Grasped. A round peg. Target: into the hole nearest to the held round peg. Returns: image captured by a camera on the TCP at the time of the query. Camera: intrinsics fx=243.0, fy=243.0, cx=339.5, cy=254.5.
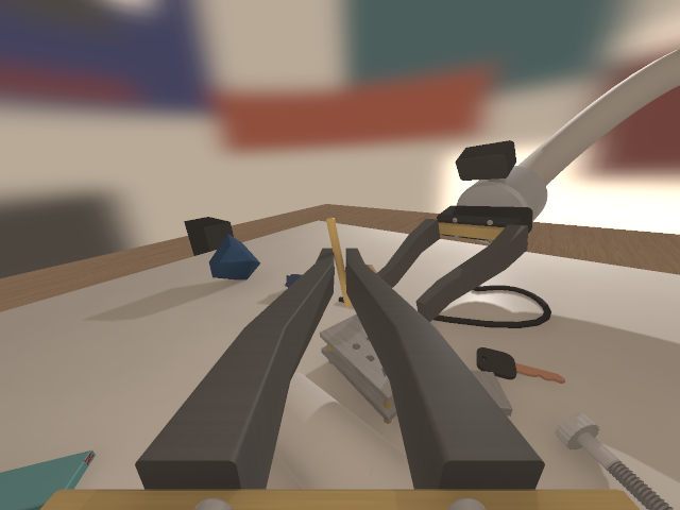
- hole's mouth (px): [356, 346]
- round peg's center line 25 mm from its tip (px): [341, 273]
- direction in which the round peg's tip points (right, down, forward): [0.18, 0.88, 0.43]
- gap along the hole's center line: 33.7 mm
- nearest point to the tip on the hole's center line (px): [354, 305]
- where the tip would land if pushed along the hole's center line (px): [350, 346]

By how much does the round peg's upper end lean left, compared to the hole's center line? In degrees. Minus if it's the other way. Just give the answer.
7

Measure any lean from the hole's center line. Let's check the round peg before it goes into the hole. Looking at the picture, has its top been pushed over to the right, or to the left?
Left

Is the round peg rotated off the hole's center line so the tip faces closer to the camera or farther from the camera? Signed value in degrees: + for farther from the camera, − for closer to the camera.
5

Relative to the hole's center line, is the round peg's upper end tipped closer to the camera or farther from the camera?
closer
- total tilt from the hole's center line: 9°
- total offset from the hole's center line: 3.8 mm
